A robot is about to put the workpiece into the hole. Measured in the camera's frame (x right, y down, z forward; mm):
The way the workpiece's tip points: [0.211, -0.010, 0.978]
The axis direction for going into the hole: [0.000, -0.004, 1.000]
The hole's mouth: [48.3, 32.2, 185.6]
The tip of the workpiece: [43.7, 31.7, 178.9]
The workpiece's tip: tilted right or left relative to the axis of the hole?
Right
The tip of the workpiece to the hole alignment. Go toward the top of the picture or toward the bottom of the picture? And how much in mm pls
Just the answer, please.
Down, 1 mm
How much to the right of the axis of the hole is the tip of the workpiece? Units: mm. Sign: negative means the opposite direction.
-5
